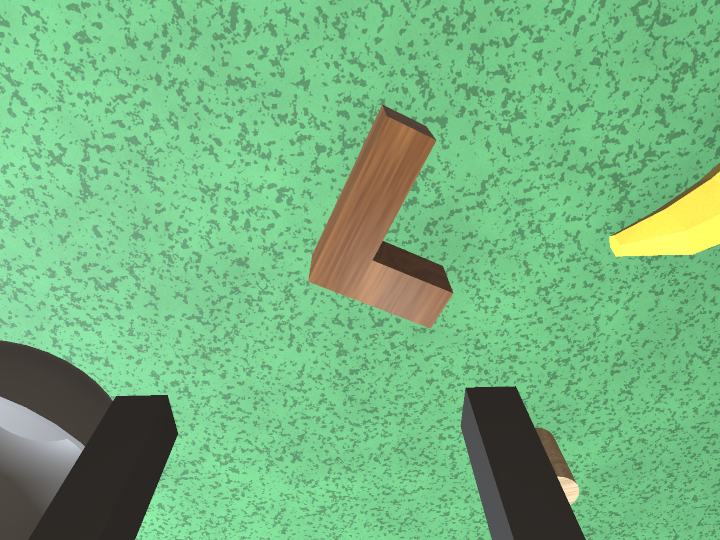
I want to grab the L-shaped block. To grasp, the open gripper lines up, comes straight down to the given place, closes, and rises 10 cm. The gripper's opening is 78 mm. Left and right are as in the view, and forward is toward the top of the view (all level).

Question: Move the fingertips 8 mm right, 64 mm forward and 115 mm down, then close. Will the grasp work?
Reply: No.

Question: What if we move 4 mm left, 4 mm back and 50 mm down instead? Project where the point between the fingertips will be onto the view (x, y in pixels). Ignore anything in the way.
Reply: (316, 318)
